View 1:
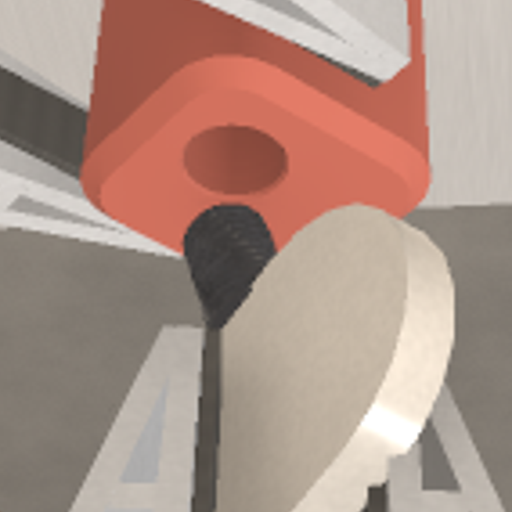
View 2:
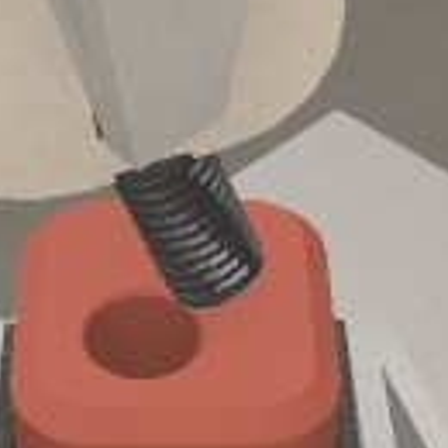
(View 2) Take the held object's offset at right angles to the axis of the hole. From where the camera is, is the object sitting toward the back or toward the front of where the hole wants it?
back
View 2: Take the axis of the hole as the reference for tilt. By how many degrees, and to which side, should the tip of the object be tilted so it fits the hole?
21° to the left
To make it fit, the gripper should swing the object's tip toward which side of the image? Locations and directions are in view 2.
Left
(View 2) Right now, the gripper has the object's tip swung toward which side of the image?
Right
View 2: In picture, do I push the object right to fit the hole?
No
